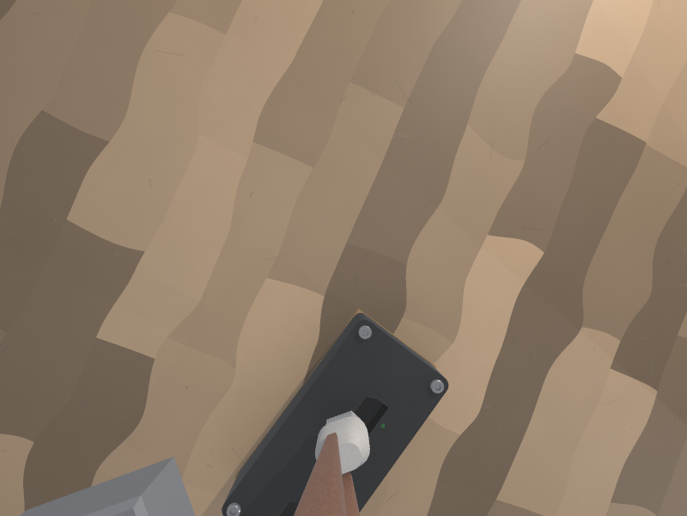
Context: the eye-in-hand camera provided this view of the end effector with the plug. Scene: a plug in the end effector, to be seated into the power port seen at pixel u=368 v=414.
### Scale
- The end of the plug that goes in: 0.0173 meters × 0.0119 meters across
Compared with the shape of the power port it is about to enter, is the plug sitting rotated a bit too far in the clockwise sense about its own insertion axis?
Yes

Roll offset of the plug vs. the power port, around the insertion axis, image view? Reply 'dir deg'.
cw 33

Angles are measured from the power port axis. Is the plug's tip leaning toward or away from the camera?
It's leaning away from the camera.

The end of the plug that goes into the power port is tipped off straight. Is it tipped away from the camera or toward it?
away

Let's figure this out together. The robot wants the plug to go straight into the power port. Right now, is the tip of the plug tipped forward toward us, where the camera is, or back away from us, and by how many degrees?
Back away from us, 2 degrees.

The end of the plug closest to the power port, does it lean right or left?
It leans right.

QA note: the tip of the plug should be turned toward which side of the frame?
Left

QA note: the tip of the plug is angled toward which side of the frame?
Right

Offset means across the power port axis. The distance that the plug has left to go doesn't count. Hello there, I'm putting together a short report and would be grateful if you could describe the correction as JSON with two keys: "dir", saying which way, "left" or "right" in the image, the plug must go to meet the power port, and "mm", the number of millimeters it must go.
{"dir": "right", "mm": 12.4}

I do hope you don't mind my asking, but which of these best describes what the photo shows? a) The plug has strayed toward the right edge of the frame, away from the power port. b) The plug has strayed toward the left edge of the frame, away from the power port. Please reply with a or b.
b
